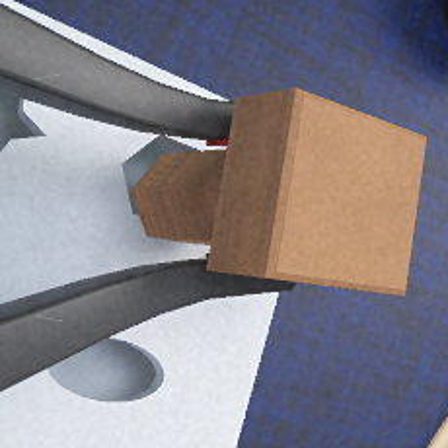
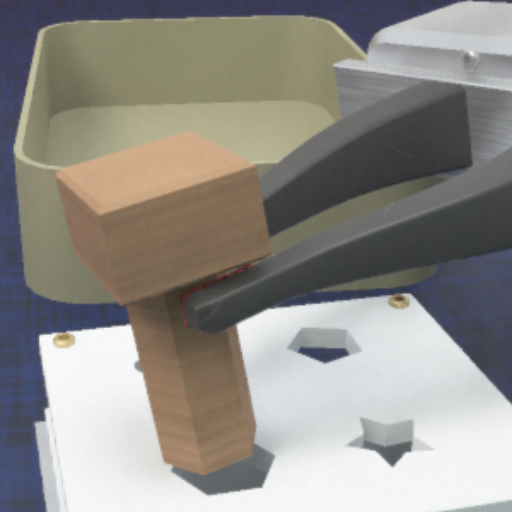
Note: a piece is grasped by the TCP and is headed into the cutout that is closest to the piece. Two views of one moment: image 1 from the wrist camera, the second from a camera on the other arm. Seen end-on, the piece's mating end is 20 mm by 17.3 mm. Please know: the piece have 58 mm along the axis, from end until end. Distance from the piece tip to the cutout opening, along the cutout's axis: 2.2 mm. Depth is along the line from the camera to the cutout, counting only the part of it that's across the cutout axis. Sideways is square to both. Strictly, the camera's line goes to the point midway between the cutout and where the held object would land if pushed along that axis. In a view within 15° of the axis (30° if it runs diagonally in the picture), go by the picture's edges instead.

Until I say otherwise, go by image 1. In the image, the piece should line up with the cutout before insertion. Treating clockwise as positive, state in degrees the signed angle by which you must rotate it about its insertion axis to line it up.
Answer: +9.9°
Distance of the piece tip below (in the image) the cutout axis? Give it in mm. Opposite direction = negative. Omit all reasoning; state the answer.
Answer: 3.9
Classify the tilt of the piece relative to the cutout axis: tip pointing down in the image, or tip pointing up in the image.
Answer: Up
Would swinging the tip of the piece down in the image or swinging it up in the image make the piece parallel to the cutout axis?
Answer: Down
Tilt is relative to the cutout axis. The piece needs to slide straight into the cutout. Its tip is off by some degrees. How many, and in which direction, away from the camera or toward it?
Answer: 4.9 degrees, toward the camera.
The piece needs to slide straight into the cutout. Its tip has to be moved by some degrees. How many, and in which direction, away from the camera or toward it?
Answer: 4.9 degrees, away from the camera.
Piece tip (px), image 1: [177, 199]
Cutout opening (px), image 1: [171, 182]
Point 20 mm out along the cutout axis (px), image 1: [207, 168]
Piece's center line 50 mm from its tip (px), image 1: [326, 199]
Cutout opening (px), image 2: [223, 463]
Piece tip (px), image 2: [210, 444]
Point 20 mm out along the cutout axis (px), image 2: [223, 373]
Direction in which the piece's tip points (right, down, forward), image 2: [0.18, 0.91, 0.37]
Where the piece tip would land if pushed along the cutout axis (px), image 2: [210, 453]
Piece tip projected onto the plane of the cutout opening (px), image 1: [173, 201]
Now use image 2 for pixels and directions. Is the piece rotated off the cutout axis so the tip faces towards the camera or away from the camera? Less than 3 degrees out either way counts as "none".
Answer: none
